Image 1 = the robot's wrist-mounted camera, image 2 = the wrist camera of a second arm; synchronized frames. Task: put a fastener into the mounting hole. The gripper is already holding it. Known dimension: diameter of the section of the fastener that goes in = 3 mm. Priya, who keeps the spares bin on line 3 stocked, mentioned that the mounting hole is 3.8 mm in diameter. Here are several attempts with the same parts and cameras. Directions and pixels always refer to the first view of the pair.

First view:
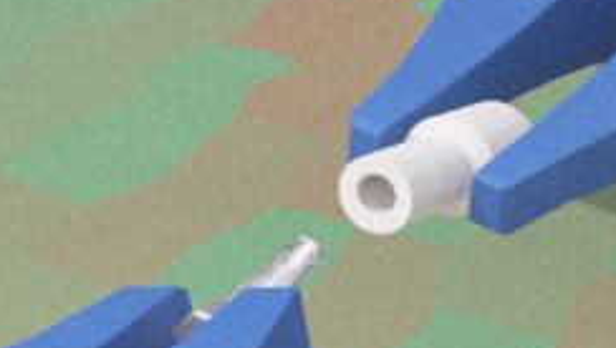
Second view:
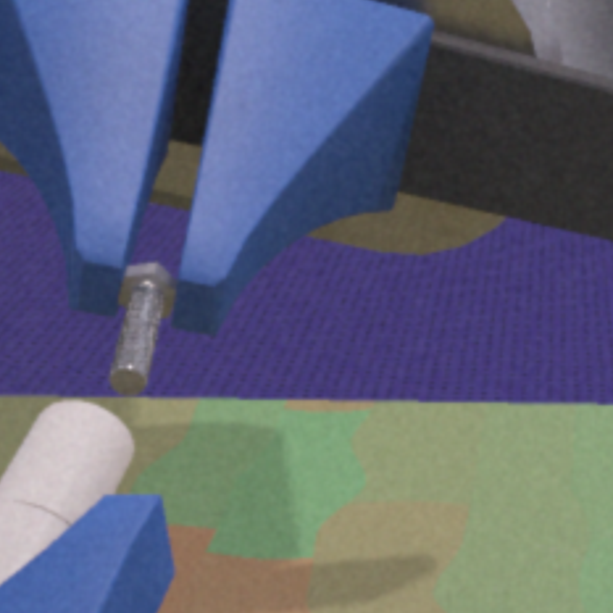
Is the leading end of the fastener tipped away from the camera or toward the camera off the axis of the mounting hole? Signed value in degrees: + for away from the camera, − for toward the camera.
6

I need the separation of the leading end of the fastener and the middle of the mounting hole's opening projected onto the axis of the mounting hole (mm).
11.8

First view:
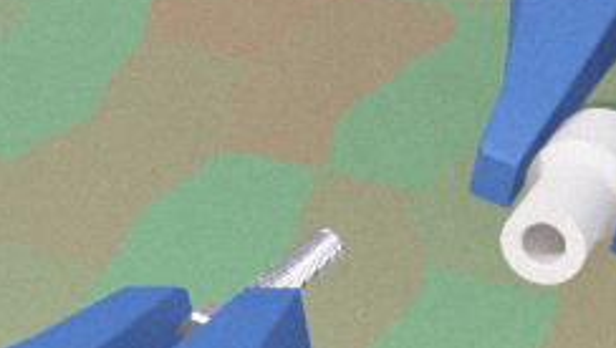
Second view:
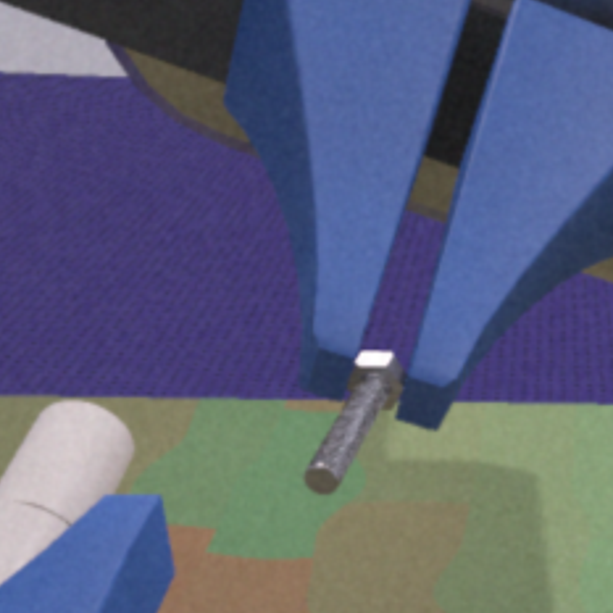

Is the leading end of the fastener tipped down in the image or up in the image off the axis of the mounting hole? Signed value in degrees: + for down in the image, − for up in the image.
-3

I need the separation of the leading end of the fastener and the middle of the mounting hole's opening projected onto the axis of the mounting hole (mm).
2.3
